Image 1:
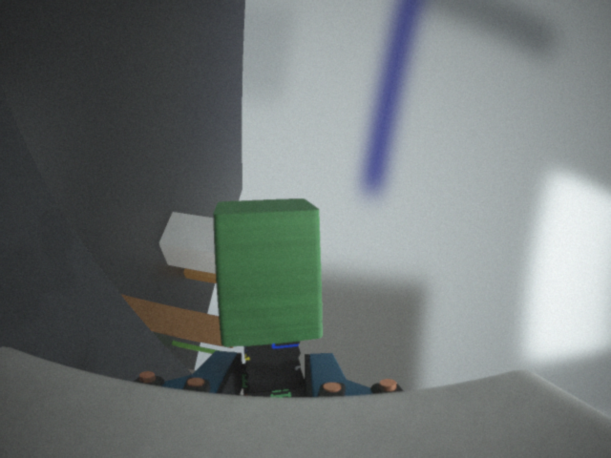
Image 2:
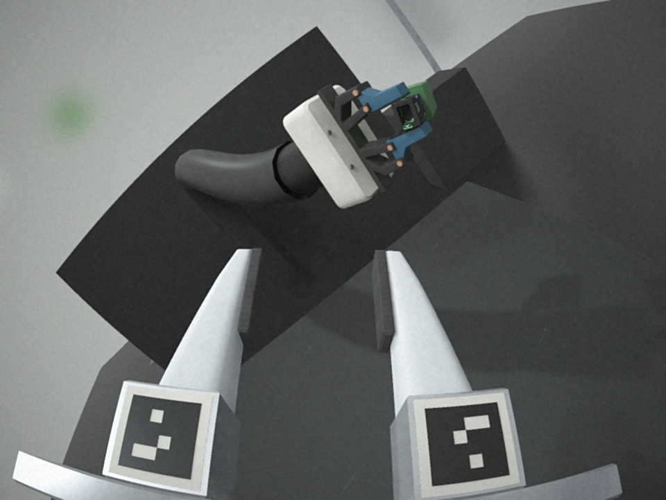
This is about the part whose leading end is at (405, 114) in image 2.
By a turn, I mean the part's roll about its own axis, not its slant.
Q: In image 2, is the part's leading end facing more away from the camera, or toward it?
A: toward
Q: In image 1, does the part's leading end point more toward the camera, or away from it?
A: away
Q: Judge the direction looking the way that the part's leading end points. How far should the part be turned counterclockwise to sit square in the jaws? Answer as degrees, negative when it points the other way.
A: -11
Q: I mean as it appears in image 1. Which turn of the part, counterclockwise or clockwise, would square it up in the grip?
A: clockwise
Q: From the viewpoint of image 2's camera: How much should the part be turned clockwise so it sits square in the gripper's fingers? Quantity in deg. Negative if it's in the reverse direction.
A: -11
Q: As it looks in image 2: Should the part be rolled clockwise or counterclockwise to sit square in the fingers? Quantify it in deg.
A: counterclockwise, 11°
